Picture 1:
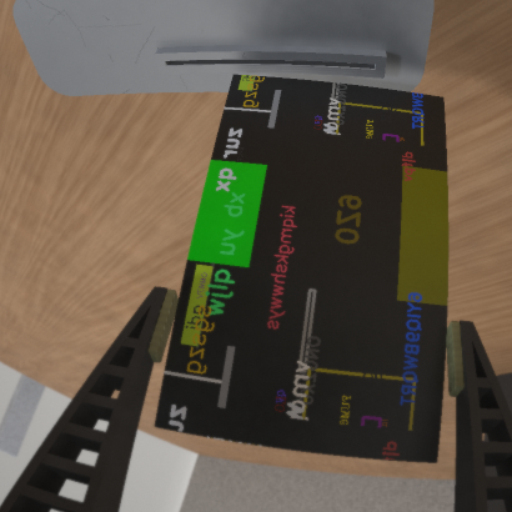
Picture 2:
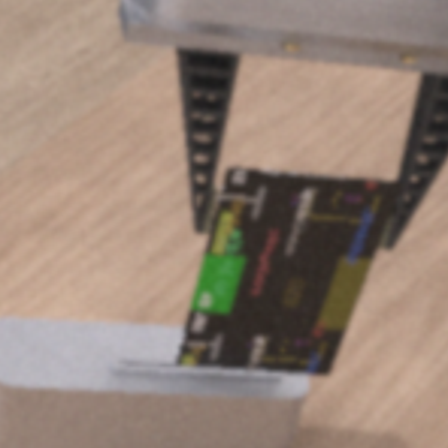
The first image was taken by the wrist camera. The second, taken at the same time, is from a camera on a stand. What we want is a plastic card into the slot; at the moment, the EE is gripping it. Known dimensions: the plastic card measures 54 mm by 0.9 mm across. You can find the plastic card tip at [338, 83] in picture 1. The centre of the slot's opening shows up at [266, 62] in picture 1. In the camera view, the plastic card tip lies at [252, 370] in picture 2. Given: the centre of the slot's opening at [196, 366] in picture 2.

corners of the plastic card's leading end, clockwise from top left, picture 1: [238, 74], [438, 95], [437, 98], [239, 76]
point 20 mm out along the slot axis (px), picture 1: [253, 112]
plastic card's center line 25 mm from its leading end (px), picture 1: [330, 165]
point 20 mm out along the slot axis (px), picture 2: [208, 317]
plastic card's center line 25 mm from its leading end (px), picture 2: [269, 318]
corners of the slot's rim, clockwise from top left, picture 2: [121, 361], [269, 368], [270, 371], [121, 363]
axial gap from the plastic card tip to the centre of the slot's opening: 0.25 cm
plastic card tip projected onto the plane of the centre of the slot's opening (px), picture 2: [250, 376]
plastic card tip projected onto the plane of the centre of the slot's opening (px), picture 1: [339, 78]
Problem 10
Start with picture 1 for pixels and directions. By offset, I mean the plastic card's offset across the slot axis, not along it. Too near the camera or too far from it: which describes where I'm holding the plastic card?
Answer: Too far from it.
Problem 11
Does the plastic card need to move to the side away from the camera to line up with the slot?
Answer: No
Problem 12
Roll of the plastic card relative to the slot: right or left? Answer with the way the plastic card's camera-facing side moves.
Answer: right
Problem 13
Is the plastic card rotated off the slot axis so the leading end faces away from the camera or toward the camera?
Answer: toward
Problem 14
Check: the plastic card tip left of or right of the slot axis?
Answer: right
